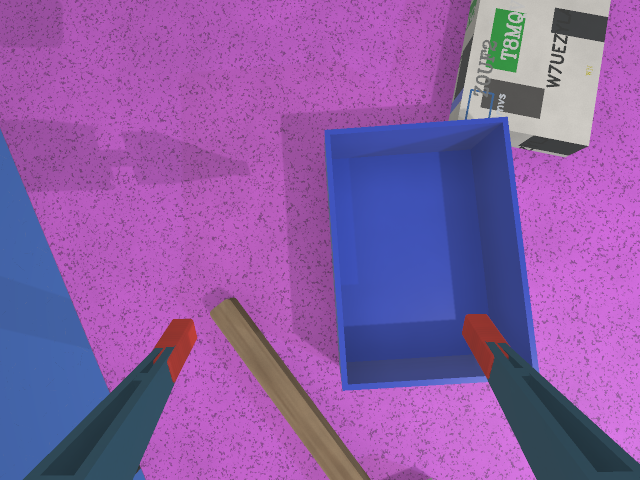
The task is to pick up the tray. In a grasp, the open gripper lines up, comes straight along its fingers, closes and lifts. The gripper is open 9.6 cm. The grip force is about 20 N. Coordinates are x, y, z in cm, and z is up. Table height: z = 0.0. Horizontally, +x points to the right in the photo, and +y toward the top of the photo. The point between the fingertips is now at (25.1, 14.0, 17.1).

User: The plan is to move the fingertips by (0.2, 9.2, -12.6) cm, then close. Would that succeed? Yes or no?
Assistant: Yes

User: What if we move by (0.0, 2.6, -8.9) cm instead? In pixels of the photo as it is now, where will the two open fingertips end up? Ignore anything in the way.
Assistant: (252, 262) and (403, 259)

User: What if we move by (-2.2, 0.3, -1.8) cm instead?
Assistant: (161, 313) and (391, 310)
